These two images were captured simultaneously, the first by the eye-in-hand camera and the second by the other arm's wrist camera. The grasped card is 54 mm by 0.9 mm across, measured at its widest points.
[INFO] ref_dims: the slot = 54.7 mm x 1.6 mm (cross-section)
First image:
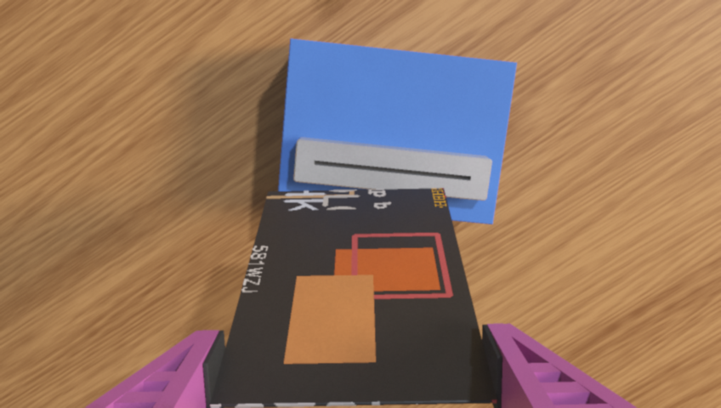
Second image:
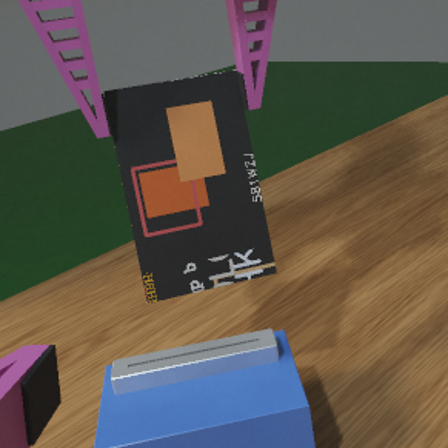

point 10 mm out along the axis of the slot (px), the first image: x=394, y=175
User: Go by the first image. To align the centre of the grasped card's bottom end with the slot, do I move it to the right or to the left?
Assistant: right
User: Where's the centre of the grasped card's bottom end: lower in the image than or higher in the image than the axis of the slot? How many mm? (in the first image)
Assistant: 2.0 mm lower
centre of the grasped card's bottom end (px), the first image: x=356, y=190
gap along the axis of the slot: 25.6 mm
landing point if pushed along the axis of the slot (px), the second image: x=223, y=342
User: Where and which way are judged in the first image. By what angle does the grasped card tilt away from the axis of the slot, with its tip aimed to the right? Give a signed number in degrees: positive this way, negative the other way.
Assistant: 0.3
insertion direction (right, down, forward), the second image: [0.12, 0.94, 0.32]
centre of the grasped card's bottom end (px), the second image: x=213, y=288
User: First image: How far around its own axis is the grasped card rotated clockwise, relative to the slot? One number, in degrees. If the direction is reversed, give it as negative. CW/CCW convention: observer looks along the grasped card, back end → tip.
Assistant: -7.2
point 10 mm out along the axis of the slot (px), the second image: x=190, y=331
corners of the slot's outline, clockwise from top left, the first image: x=316, y=160, x=469, y=176, x=468, y=180, x=315, y=165
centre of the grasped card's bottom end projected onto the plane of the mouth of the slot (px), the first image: x=356, y=176
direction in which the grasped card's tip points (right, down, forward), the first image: [0.00, -0.48, 0.88]
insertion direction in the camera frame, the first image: [0.00, -0.20, 0.98]
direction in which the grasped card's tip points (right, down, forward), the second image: [0.19, 0.98, 0.04]
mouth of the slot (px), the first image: x=392, y=170
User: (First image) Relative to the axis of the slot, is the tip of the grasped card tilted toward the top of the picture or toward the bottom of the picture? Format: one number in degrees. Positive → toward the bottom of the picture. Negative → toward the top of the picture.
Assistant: -16.6
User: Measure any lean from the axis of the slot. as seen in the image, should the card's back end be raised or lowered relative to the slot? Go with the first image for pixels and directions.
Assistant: it should be raised.
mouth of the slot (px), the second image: x=194, y=352
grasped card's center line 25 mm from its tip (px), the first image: x=355, y=233
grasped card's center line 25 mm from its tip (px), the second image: x=201, y=228
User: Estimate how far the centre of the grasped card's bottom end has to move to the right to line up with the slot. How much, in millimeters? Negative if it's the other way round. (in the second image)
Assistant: -12.5
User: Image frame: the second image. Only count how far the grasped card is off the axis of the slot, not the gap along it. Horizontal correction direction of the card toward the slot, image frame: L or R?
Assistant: L
